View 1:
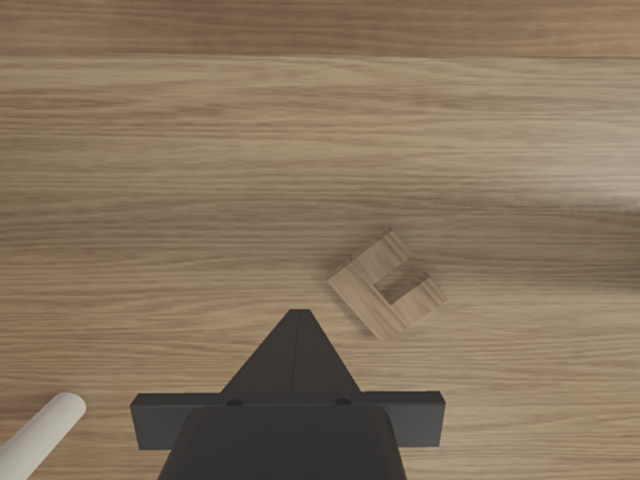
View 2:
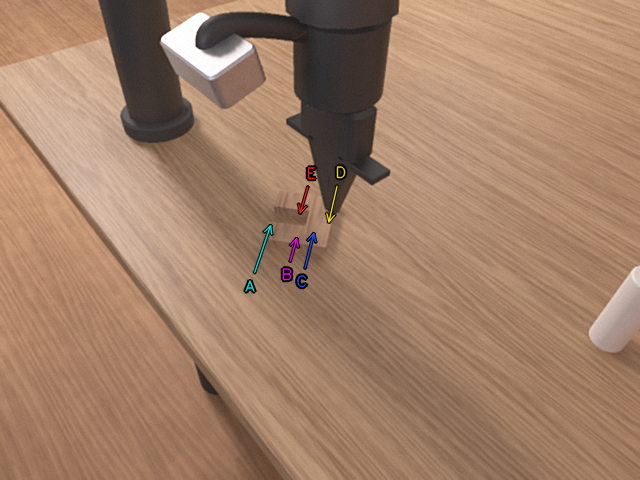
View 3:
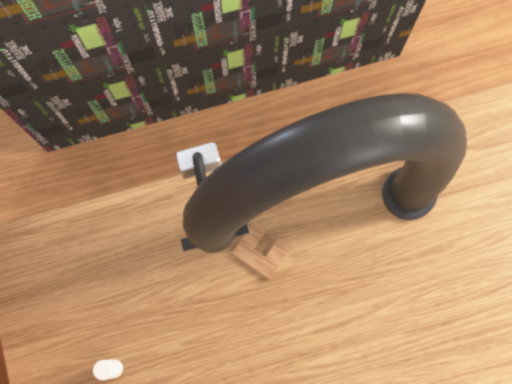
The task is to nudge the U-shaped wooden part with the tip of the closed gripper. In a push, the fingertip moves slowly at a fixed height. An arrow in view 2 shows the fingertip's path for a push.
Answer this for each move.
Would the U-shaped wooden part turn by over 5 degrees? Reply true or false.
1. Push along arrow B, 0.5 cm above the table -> false
